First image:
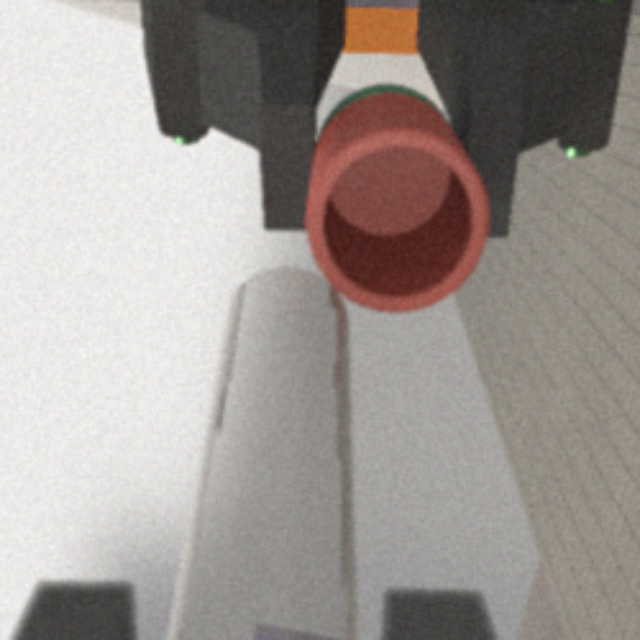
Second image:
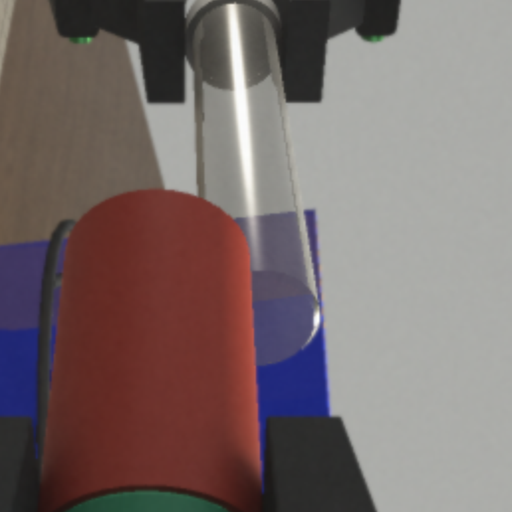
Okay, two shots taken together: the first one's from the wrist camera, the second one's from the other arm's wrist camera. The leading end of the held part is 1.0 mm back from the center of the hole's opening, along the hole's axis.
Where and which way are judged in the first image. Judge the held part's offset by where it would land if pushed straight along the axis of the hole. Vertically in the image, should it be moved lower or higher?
Higher
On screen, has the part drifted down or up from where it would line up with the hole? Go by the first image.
Down
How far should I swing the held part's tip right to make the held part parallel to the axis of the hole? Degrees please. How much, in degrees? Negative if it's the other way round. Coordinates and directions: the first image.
0
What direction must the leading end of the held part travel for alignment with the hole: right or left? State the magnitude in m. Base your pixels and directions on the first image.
Right, 0.0121 m
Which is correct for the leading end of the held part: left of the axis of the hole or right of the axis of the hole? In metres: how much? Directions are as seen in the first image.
Left, 0.0121 m
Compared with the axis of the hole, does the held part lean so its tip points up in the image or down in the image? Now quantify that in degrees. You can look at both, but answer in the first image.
Up, 8°
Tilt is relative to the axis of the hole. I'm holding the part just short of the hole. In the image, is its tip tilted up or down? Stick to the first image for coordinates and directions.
Up
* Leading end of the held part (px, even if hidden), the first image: (287, 323)
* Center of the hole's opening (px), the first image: (397, 223)
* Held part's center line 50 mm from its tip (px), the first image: (269, 558)
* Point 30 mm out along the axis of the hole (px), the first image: (409, 286)
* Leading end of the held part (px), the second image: (261, 324)
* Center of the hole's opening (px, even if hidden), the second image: (157, 259)
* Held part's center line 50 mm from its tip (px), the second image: (241, 118)
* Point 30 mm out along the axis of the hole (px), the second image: (161, 96)
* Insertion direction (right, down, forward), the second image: [0.00, 0.77, -0.63]
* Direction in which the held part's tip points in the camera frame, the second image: [0.01, 0.68, -0.73]
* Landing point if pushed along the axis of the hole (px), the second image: (261, 330)
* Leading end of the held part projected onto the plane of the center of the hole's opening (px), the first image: (287, 321)
